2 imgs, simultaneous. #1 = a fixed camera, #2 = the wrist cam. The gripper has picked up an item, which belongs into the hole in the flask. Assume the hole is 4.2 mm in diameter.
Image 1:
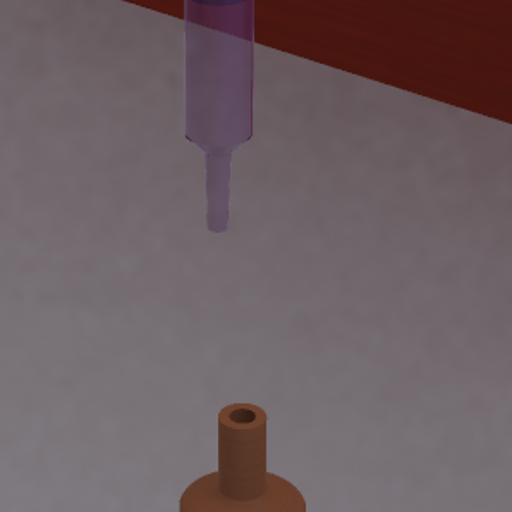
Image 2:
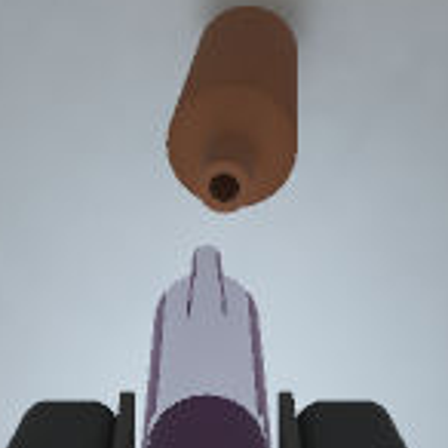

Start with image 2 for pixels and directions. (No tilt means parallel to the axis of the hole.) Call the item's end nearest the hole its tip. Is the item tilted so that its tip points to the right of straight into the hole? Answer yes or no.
no
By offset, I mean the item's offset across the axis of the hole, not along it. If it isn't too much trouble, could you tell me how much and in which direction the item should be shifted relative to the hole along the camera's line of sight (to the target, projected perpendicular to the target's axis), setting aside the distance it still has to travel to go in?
4 mm away from the camera
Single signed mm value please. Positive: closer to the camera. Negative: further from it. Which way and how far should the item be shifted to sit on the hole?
-4
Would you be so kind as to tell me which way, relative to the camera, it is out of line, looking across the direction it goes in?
Toward the camera
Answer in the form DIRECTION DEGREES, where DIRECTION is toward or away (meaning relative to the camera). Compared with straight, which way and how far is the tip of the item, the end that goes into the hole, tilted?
away 3
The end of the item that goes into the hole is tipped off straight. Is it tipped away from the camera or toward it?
away
